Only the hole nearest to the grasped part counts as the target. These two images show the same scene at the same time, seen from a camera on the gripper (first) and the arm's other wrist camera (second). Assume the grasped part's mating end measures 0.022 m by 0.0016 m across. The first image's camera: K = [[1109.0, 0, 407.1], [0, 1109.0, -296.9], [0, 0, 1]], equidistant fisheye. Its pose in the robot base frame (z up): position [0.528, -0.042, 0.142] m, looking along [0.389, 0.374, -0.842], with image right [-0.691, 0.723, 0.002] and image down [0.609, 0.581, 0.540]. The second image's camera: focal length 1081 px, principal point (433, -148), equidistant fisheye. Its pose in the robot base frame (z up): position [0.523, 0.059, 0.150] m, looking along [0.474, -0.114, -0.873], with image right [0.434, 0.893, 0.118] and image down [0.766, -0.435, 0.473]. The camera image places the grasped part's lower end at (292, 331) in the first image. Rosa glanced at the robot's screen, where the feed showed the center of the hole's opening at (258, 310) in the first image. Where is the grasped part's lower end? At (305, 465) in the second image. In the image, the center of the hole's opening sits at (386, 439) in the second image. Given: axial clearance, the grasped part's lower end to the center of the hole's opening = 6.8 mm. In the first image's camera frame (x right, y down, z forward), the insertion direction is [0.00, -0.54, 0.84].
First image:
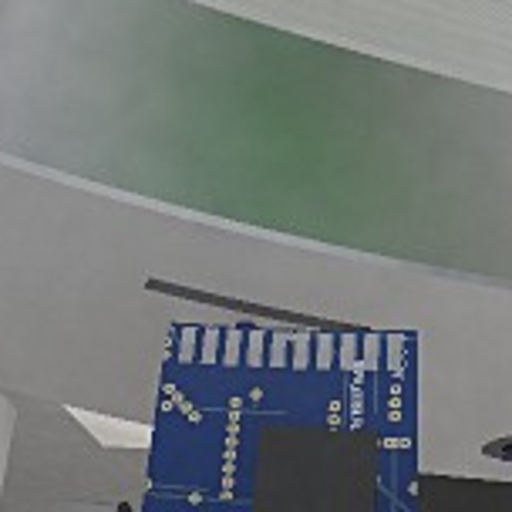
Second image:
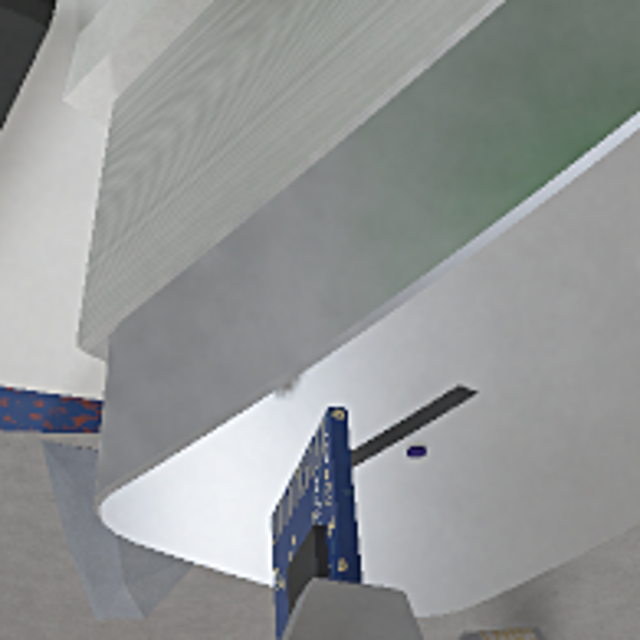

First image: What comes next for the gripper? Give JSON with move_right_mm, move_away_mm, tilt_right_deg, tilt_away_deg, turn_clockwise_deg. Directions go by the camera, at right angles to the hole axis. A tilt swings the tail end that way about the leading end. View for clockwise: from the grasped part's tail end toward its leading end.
{"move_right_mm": -3.3, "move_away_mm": 10.4, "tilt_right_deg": 1, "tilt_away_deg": 0, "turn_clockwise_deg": 26}
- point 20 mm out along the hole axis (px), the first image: (243, 496)
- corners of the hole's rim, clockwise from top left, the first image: (149, 277), (371, 327), (361, 337), (142, 287)
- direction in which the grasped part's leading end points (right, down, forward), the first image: [0.01, -0.55, 0.84]
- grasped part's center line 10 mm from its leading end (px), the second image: (311, 562)
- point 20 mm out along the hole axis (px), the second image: (407, 617)
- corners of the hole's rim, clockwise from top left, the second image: (302, 478), (459, 384), (478, 392), (322, 485)
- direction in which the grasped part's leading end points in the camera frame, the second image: [-0.12, -0.48, 0.87]
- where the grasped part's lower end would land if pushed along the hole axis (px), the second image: (302, 405)
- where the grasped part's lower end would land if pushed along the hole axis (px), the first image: (297, 266)
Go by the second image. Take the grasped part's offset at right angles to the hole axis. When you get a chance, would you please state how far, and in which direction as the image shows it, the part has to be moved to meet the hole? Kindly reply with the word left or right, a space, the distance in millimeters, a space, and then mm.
right 8 mm
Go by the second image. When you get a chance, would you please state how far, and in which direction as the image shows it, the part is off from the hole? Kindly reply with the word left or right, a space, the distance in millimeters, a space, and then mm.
left 8 mm
